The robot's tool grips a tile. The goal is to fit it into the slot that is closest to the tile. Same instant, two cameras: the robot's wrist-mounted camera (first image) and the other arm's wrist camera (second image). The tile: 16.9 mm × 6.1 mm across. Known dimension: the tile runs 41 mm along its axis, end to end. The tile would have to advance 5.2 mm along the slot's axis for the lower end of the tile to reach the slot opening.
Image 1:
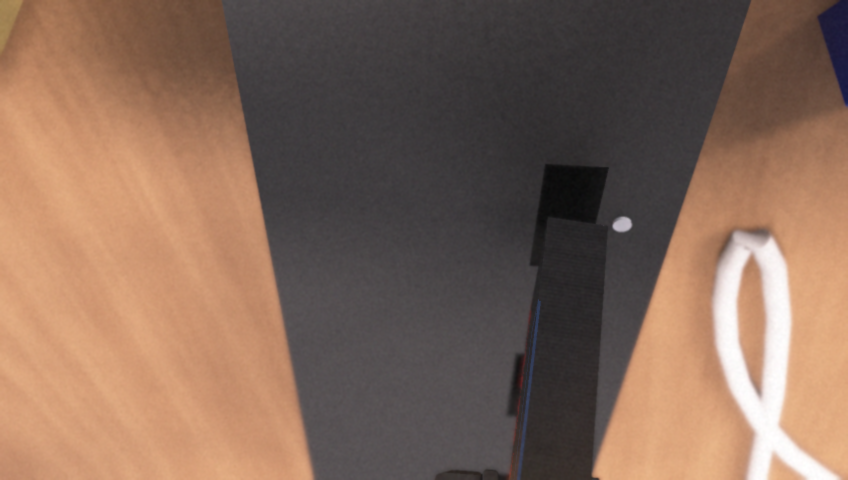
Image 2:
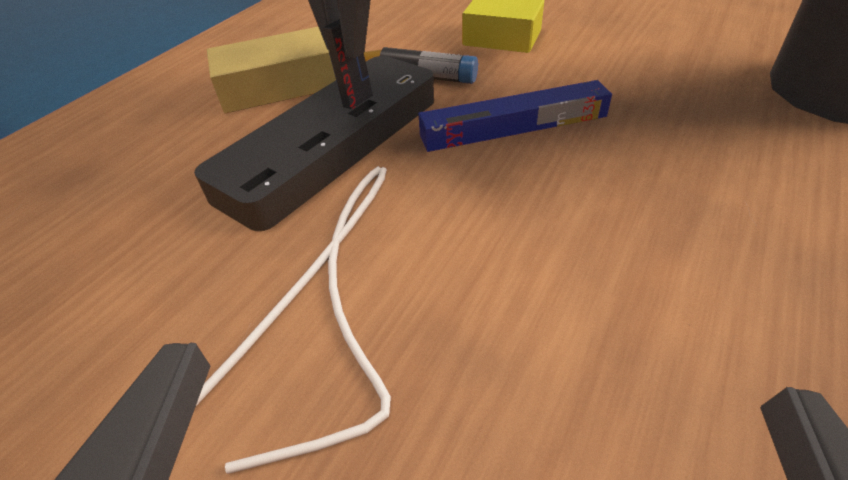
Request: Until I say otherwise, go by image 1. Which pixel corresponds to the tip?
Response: (566, 270)
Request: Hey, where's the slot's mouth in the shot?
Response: (566, 219)
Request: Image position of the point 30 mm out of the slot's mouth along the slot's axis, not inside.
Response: (576, 470)
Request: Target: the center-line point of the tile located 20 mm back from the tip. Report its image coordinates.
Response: (550, 432)
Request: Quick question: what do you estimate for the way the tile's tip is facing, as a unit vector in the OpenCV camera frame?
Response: [0.17, -0.76, 0.63]
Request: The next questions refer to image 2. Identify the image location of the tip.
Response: (358, 101)
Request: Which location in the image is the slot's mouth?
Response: (362, 108)
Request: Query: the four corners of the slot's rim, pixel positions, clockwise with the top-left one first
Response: (347, 113), (368, 99), (377, 102), (356, 117)
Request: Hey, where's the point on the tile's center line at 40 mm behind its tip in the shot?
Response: (340, 24)
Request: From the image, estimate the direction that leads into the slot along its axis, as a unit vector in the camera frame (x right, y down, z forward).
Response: [0.05, 0.70, 0.72]
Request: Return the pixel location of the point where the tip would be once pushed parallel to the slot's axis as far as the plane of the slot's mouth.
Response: (359, 110)
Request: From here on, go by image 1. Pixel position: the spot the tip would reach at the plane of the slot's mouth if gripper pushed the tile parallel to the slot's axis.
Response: (564, 234)
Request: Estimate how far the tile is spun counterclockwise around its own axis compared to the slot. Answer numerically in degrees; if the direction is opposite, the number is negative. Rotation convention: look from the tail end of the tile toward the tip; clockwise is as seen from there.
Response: -1
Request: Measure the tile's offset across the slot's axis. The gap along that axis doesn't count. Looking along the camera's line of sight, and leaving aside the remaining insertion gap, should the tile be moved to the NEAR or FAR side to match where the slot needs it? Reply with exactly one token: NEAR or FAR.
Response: NEAR
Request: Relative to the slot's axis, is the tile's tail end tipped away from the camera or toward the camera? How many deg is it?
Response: toward, 1 degree
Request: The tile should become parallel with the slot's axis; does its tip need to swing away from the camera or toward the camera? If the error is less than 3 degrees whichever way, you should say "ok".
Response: ok
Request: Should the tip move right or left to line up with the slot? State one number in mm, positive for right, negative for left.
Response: 0.2
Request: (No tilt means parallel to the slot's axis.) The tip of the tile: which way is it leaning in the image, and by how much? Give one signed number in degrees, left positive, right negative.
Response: -6°
